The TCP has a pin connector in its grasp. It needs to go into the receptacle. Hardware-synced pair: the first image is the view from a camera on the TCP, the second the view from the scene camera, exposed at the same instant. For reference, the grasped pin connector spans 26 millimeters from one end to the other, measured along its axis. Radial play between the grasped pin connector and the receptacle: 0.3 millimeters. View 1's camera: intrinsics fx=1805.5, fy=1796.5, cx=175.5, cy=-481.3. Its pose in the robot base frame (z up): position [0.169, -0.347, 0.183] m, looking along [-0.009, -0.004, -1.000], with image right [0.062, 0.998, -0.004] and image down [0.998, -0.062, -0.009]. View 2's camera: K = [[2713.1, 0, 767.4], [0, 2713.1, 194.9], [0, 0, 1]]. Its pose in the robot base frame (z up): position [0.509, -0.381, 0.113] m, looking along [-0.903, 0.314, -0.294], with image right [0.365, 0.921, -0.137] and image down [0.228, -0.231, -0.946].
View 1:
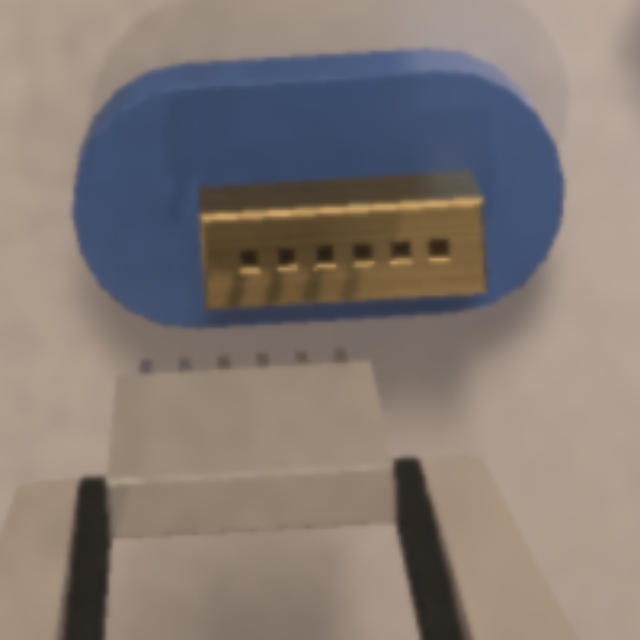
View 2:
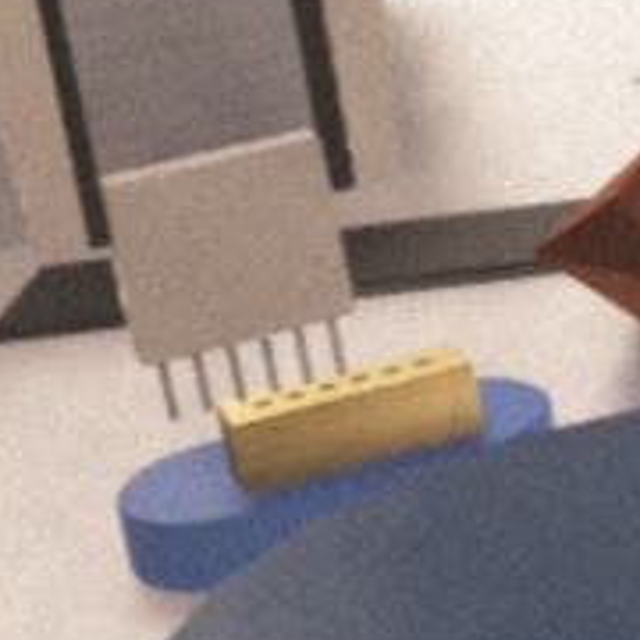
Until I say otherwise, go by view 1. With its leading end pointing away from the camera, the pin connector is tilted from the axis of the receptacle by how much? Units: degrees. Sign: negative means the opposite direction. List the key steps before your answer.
Leading end at [243, 360]
20 mm back along its center line: [249, 467]
If it were straight, that would be at [251, 475]
The difference has a component of 8.4 px nearer to the camera
At about 12.61 px/mm, that's 8.4 / 12.61 = 0.7 mm
Its back end leans asin(0.7 / 20) = 2° that way, so its leading end points further from the camera
Answer: 2
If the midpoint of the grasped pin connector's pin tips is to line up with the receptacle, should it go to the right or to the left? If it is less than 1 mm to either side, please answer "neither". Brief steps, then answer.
Leading end at [243, 360], receptacle at [344, 255]
Gap along the axis ≈ 3.5 mm
Pushed straight in, it lands at [241, 343]
Its miss has a component of 113.7 px to the left
Scale that way ≈ 10.83 px/mm
Offset = 113.7 / 10.83 = 10.5 mm
Answer: Right
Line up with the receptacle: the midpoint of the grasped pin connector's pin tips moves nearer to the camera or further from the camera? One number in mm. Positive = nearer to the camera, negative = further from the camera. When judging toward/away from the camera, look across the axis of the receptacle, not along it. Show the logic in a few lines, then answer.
View 1: leading end at [243, 360], receptacle at [344, 255]
View 2: leading end at [259, 397], receptacle at [343, 382]
Let g be the gap along the axis, d the offset away from view 1's camera, and s the offset to the right in view 1
s ≈ -10.5 mm
In view 1 it looks 6.8 mm out along the axis: 0.38 g + 0.92 d + 0.07 s = 6.8
In view 2 it looks 0.3 mm out along the axis: 0.94 g - 0.32 d + 0.08 s = 0.3
Solving: g = 3.5 mm, d = 6.7 mm
Answer: 6.7
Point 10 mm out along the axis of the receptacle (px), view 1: [354, 301]
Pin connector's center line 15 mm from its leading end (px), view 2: [229, 258]
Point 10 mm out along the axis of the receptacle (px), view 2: [326, 294]
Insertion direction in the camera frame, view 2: [0.14, 0.95, 0.29]
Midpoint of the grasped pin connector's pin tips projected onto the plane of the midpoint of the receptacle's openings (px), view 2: [266, 428]
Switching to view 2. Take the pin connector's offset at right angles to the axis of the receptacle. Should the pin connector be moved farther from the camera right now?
Yes
